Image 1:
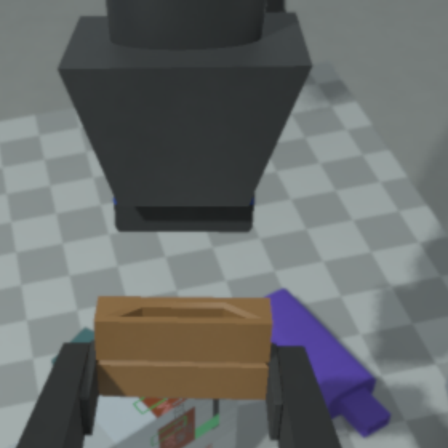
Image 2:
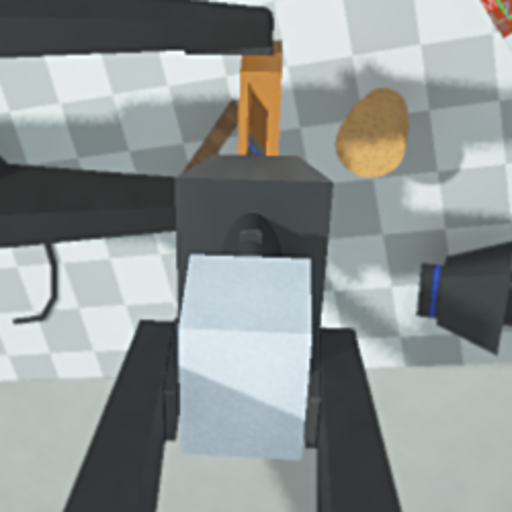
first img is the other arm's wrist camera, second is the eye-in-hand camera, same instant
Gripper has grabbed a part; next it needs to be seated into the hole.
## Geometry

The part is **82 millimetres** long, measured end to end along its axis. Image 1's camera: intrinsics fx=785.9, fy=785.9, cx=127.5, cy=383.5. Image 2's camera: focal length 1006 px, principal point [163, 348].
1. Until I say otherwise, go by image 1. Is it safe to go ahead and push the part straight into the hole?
Yes. It's lined up and straight, so guide it straight in.

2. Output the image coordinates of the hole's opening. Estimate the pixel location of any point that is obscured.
[182, 309]

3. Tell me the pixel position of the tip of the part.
[183, 228]

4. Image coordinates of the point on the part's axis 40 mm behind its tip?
[185, 31]

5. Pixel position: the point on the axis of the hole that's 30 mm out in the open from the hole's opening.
[183, 189]

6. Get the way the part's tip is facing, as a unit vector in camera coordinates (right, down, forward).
[0.04, 0.77, 0.64]

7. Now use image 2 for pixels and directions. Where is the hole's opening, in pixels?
[258, 146]

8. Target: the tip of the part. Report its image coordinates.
[255, 184]

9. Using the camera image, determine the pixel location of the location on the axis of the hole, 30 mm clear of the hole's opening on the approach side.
[254, 202]

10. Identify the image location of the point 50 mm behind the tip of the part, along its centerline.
[248, 299]

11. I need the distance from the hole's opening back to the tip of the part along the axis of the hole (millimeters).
21.1 mm

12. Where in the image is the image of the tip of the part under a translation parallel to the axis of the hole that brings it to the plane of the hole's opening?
[258, 146]

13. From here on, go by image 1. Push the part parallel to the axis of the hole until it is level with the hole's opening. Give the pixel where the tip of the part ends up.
[182, 309]

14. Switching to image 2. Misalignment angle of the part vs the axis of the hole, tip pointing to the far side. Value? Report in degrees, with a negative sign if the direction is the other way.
0
